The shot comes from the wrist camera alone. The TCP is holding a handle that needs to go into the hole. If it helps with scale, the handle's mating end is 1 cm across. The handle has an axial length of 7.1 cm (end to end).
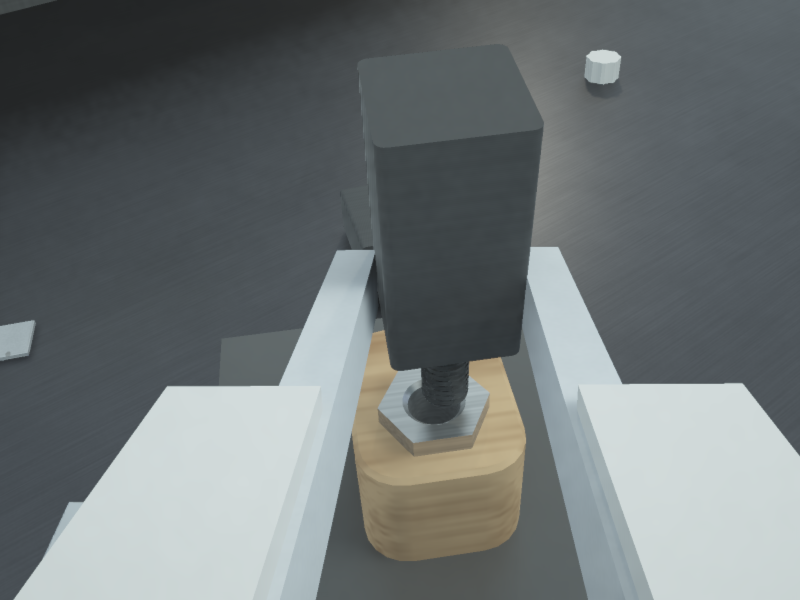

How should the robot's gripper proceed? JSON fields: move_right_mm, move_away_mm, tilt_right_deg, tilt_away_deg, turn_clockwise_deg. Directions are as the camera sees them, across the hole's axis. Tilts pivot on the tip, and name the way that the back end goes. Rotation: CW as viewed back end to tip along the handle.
{"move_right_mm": -2.4, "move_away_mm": 0.8, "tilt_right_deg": -1, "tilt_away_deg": 6, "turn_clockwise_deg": 0}
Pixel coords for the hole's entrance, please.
(433, 400)
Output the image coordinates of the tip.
(444, 389)
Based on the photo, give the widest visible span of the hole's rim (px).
53
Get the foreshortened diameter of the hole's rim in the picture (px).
40
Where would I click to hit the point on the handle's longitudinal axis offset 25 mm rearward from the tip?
(445, 308)
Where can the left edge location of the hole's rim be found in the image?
(407, 400)
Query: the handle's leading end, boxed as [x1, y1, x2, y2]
[422, 371, 467, 408]
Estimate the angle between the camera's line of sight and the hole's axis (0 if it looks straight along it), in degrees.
42
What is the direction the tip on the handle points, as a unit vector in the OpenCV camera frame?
[0.04, 0.68, 0.73]
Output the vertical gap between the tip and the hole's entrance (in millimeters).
4
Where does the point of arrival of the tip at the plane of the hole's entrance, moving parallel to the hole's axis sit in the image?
(445, 403)
